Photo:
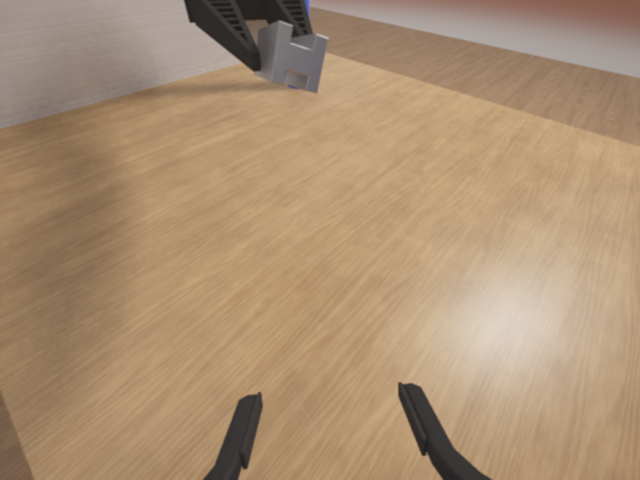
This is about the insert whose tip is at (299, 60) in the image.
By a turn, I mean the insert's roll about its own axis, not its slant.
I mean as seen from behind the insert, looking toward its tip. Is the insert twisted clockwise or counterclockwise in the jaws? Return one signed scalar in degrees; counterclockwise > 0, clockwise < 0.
18
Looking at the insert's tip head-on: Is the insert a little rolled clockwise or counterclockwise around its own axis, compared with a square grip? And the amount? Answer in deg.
clockwise, 18°
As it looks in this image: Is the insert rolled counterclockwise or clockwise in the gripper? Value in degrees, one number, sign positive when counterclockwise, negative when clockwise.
-18
